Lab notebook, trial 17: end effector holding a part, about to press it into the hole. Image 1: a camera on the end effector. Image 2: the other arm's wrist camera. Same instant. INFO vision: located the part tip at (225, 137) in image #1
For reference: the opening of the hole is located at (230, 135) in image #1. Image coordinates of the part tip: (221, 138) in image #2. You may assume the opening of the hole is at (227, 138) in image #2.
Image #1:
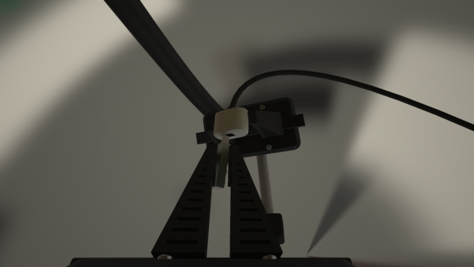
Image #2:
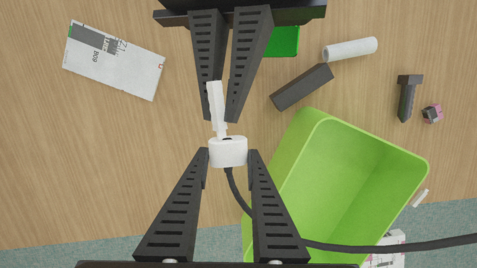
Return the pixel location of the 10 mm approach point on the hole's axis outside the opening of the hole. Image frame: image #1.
(229, 149)

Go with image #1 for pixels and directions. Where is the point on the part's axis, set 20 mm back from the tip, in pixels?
(220, 165)

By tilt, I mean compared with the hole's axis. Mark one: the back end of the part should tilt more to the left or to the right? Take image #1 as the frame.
right

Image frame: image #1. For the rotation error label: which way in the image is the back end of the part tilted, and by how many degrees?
Left, 5°

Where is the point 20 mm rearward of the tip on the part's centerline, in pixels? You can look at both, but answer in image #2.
(217, 105)

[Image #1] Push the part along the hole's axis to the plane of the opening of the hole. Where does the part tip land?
(225, 136)

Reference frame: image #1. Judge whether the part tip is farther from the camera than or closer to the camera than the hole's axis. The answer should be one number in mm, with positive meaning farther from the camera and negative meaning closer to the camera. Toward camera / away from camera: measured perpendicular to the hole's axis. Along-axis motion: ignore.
1.7

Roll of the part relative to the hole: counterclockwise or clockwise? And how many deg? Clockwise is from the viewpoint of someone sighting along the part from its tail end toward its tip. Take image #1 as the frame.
Unclear from this view: probably between 12° clockwise and 41° counterclockwise. A closer look or another angle would help.

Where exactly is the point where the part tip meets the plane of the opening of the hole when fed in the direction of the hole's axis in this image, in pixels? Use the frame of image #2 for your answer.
(221, 139)

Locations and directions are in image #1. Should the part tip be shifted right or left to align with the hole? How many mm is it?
3.0 mm right

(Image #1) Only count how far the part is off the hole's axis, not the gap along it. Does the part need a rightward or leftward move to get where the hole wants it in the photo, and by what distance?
Rightward, 3.0 mm

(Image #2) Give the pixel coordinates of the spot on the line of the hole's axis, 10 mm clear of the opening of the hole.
(226, 122)
